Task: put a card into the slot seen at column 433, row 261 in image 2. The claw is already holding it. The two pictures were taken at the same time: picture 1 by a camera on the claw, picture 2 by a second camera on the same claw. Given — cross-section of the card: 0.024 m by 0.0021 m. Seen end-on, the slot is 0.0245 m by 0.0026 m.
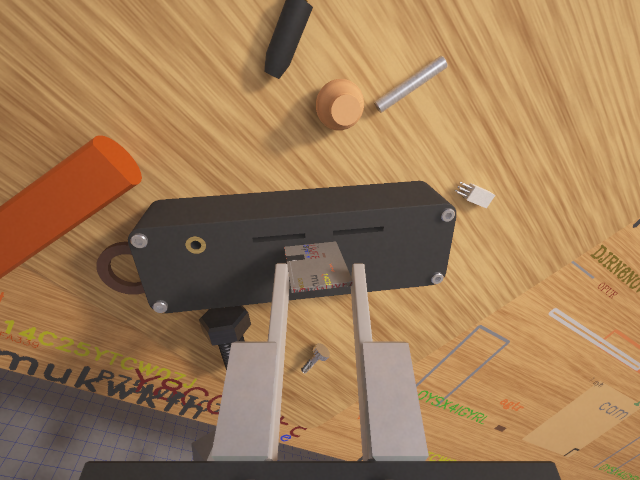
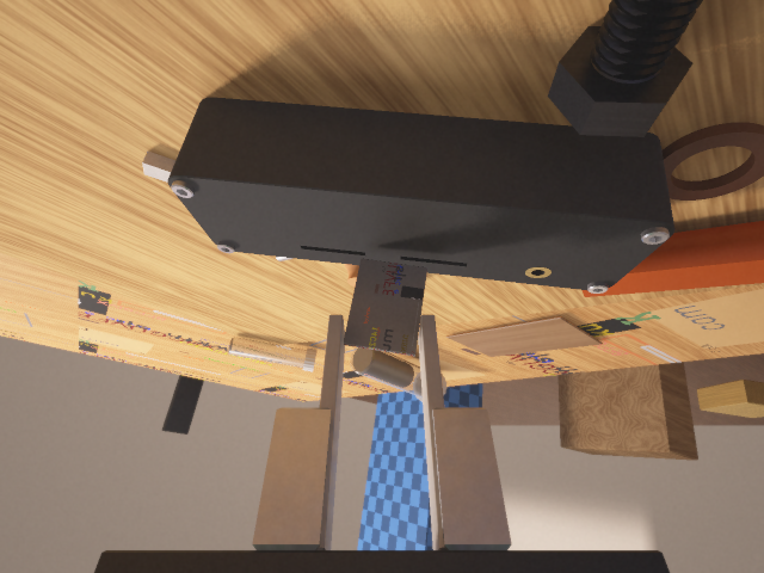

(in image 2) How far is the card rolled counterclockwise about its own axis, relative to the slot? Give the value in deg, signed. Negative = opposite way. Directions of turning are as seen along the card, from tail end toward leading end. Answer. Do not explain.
0
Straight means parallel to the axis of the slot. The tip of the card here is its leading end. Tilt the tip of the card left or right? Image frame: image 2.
Left
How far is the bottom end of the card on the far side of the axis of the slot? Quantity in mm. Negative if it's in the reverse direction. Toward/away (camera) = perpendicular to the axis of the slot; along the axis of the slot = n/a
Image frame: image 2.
-3.1
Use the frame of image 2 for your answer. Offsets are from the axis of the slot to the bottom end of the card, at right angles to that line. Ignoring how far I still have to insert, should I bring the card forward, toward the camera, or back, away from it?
I should bring it back.
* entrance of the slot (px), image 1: (279, 237)
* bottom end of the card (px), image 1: (310, 245)
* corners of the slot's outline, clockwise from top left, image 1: (252, 237), (305, 233), (305, 238), (252, 242)
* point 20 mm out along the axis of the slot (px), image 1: (280, 261)
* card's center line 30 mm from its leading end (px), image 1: (321, 284)
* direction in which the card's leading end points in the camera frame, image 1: [-0.17, -0.48, 0.86]
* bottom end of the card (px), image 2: (394, 264)
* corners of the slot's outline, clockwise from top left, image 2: (400, 256), (467, 263), (466, 266), (400, 259)
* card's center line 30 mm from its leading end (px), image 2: (379, 344)
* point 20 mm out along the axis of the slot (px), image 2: (428, 312)
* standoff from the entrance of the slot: 4.4 mm
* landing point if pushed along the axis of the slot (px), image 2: (395, 253)
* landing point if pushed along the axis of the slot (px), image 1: (309, 241)
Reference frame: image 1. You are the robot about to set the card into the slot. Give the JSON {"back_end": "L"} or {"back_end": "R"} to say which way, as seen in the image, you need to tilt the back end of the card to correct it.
{"back_end": "L"}
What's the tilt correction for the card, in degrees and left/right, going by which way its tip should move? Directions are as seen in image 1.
2° right
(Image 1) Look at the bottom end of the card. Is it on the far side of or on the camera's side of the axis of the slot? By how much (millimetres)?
far side, 4.1 mm
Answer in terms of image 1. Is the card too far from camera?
Yes
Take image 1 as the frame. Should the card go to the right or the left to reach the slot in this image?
The left
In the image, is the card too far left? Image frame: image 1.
No
